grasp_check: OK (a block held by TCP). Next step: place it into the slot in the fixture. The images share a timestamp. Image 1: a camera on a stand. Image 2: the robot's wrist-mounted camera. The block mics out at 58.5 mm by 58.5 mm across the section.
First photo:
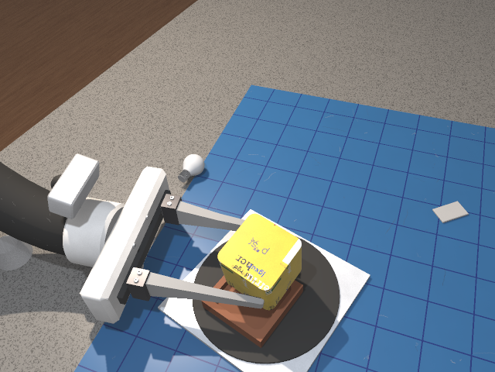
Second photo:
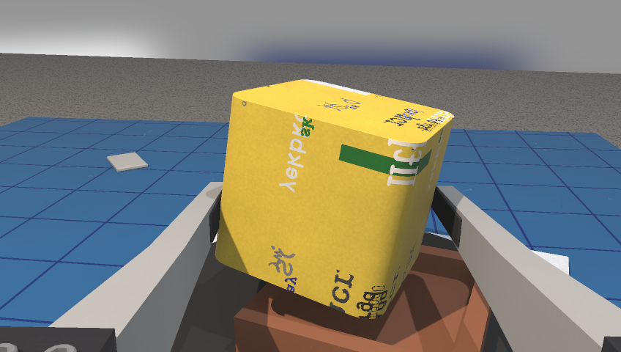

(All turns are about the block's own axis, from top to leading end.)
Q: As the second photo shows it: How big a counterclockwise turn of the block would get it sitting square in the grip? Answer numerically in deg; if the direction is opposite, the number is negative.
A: 24
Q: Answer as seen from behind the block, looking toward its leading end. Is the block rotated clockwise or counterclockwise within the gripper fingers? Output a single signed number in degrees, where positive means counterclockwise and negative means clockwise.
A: -24
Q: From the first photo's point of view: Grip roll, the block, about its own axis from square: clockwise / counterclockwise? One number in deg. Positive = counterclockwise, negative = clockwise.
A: -24
